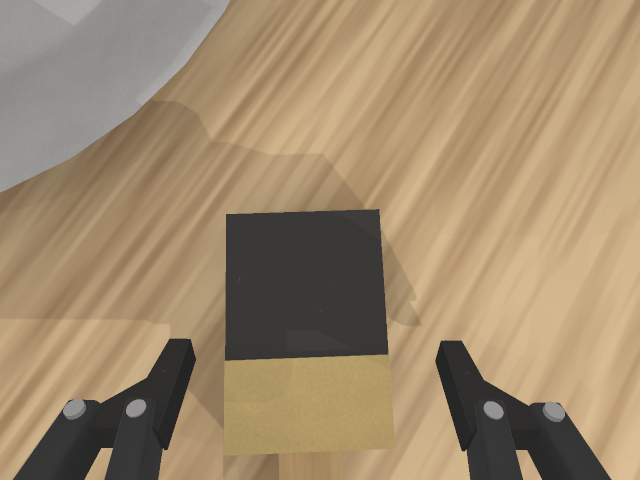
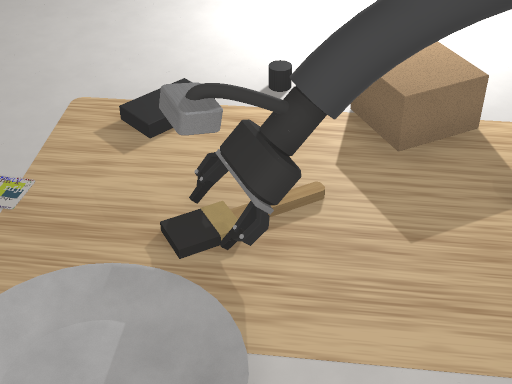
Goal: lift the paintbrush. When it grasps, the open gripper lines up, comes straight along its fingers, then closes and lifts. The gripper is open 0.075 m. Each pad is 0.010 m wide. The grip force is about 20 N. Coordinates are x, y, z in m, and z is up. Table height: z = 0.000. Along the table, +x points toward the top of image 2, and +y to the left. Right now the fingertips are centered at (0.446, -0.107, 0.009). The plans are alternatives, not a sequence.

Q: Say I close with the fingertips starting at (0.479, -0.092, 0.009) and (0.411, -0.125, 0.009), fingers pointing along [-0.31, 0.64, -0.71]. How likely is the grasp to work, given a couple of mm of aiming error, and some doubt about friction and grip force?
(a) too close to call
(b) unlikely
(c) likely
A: c

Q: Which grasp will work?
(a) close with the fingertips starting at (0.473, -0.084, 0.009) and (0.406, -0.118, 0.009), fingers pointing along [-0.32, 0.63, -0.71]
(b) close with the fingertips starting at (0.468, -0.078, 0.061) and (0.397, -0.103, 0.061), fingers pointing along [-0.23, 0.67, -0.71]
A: (a)

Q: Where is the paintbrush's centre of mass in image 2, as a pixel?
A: (232, 218)
